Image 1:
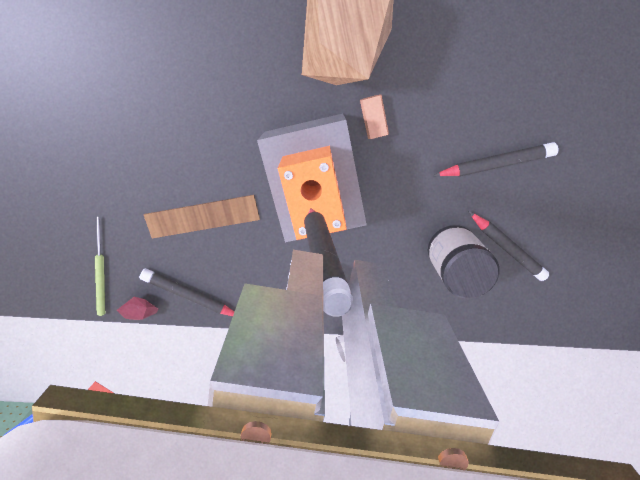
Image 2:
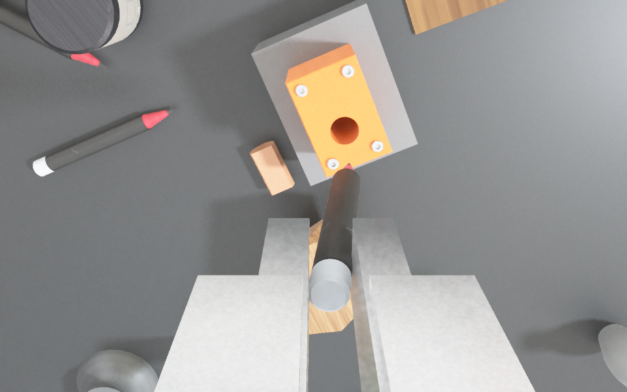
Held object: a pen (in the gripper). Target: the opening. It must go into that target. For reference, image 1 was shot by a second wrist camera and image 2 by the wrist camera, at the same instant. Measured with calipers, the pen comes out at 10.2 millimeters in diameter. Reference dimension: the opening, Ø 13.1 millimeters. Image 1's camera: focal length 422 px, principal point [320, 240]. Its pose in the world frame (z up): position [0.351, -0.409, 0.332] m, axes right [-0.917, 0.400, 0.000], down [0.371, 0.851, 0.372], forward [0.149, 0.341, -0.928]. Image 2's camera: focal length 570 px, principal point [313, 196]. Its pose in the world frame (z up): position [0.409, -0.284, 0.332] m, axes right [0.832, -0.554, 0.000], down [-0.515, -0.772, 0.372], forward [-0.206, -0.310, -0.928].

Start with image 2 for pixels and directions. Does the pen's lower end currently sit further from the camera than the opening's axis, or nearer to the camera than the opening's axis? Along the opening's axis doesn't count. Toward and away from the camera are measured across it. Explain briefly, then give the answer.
Image 2: leading end at [349, 164], opening at [344, 130]
Image 1: leading end at [311, 209], opening at [311, 190]
Let g be the gap along the axis, d the offset away from image 2's camera, and s the offset to the right in image 2
s ≈ -0.7 mm
In image 2 it looks 12.9 mm out along the axis: 0.27 g + 0.96 d = 12.9
In image 1 it looks 9.6 mm out along the axis: 0.26 g - 0.96 d + 0.1 s = 9.6
Solving: g = 42.6 mm, d = 1.5 mm
So: Further

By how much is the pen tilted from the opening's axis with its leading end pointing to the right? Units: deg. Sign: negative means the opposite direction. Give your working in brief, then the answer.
Leading end at [349, 164]
50 mm back along its center line: [340, 217]
If it were straight, that would be at [358, 217]
The difference has a component of 17.9 px to the left
At about 3.3 px/mm, that's 17.9 / 3.3 = 5.4 mm
Its rear end leans asin(5.4 / 50) = 6° that way, so its leading end points to the right
So: 6
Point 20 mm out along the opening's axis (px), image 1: [310, 199]
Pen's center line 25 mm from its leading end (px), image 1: [315, 226]
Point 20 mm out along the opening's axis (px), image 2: [347, 143]
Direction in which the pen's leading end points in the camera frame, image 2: [0.11, -0.38, 0.92]
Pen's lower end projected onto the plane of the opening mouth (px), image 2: [343, 134]
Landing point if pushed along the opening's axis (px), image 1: [312, 187]
